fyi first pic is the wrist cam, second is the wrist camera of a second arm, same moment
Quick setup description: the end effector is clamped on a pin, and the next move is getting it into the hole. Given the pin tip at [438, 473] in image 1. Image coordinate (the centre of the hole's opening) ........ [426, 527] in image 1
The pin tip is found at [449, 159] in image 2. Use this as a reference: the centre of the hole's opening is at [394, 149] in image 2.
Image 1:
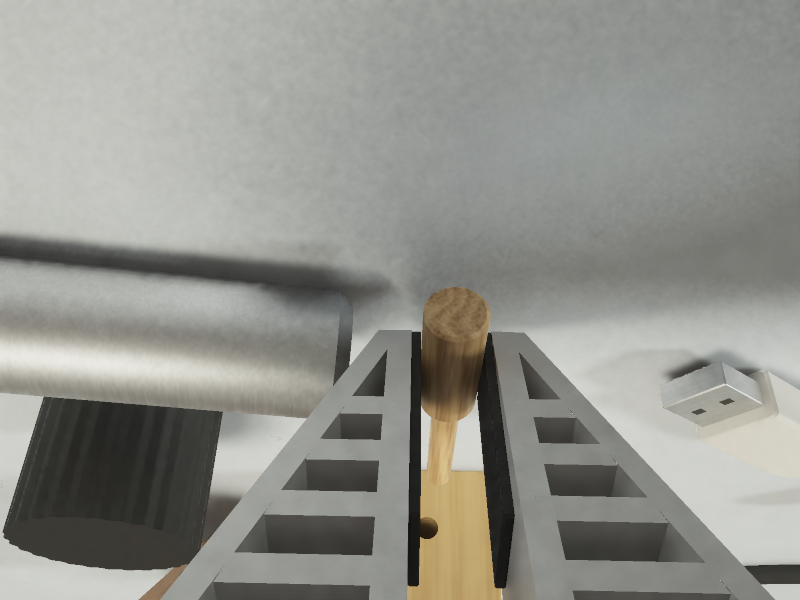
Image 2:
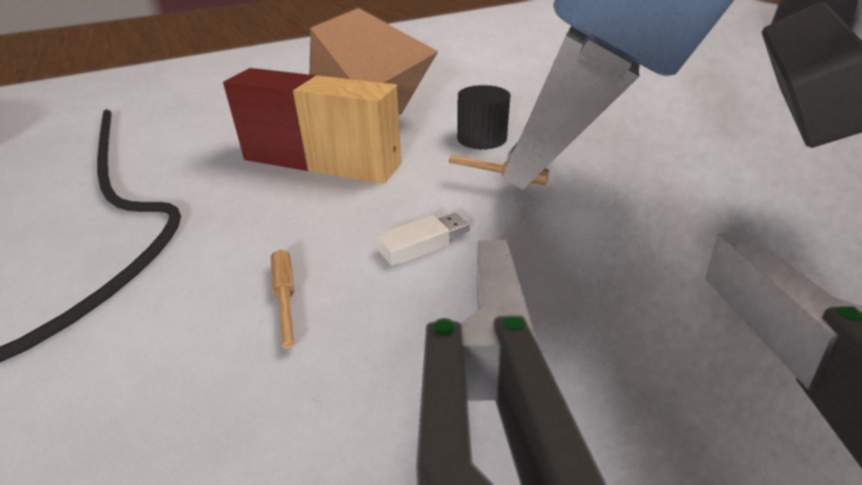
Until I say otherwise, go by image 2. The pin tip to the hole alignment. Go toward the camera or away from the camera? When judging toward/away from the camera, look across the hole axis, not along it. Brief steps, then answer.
Image 2: tip at [449, 159], hole at [394, 149]
Image 1: tip at [438, 473], hole at [426, 527]
Let g be the gap along the axis, d the offset away from image 2's camera, and s the offset downward in image 2
s ≈ 0.6 mm
In image 2 it looks 29.8 mm out along the axis: 0.93 g + 0.38 d = 29.8
In image 1 it looks 1.2 mm across the axis (right is positive): -0.91 d + 0.41 s = 1.2
Solving: g = 32.5 mm, d = -1.0 mm
Answer: away
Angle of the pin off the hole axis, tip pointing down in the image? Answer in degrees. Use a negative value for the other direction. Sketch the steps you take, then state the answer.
Tip at [449, 159]
50 mm back along its center line: [543, 176]
If it were straight, that would be at [543, 173]
The difference has a component of 3.3 px down in the image
At about 2.0 px/mm, that's 3.3 / 2.0 = 1.6 mm
Its rear end leans asin(1.6 / 50) = 2° that way, so its tip points up in the image
Answer: -2
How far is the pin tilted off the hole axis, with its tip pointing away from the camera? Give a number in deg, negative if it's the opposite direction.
-1
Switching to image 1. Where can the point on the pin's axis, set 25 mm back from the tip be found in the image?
[445, 410]
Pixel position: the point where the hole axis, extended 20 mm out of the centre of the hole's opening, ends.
[429, 497]
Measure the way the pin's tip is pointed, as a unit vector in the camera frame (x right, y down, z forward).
[-0.01, 0.58, 0.82]
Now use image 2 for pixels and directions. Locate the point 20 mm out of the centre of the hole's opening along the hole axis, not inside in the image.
[428, 154]
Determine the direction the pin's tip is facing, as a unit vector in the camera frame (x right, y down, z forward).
[-0.94, -0.22, 0.26]
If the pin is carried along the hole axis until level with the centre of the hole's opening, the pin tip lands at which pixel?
[393, 150]
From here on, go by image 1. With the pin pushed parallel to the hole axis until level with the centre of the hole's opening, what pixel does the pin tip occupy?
[432, 528]
